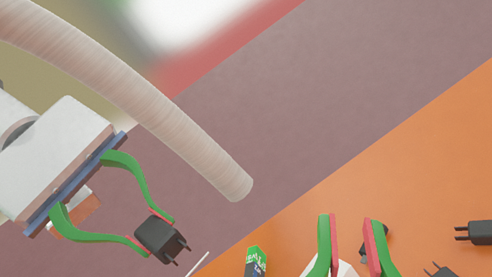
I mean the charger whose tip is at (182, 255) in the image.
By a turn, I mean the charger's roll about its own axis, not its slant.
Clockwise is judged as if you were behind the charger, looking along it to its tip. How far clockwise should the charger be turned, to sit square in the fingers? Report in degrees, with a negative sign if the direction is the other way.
5
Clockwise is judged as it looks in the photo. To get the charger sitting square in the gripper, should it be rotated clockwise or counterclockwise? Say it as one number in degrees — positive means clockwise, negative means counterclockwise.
-5
